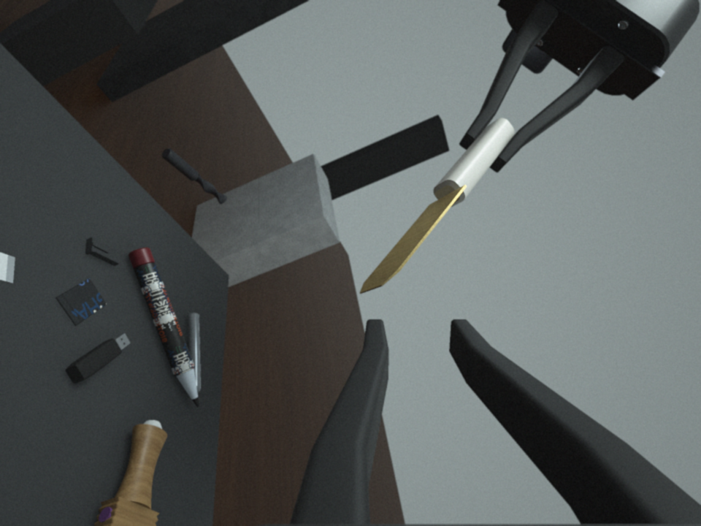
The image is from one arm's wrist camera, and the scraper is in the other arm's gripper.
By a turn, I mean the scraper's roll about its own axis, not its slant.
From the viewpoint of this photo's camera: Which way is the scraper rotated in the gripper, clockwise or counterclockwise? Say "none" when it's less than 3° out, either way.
Clockwise

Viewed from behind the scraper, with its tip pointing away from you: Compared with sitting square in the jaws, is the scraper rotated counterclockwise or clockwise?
Counterclockwise

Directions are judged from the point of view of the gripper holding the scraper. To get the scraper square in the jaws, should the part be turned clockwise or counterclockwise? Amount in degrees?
18° clockwise

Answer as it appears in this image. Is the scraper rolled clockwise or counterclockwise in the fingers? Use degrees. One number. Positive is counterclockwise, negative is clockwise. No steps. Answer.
-18
